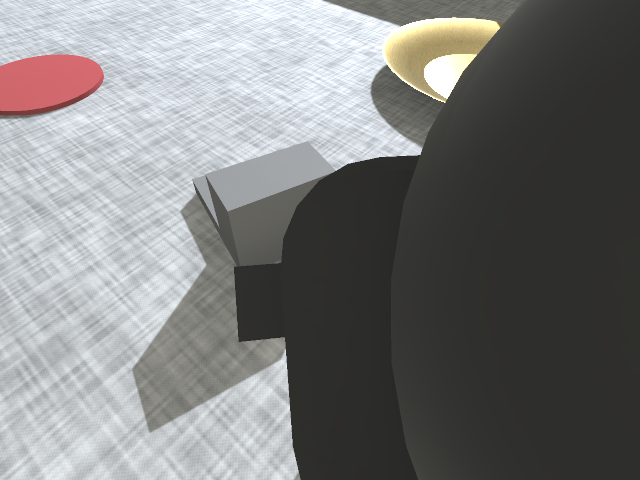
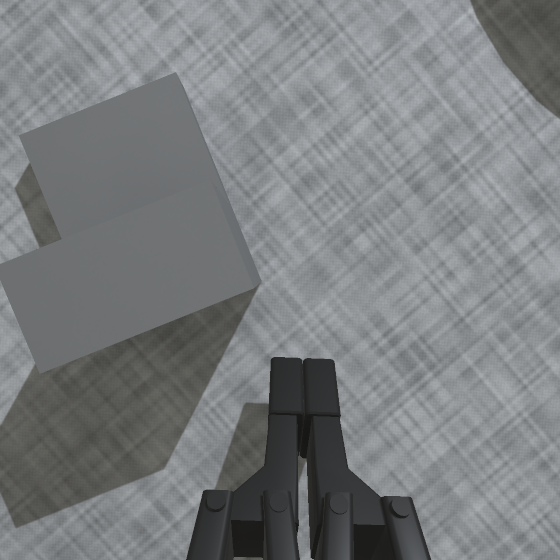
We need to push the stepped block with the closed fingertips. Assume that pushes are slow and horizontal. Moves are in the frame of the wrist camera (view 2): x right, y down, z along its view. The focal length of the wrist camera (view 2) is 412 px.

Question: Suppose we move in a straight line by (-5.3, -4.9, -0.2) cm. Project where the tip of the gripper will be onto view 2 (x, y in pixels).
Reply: (147, 243)

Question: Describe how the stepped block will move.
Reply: It slides along with almost no turn.

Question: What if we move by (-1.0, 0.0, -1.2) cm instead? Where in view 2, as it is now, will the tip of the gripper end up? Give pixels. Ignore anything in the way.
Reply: (272, 390)
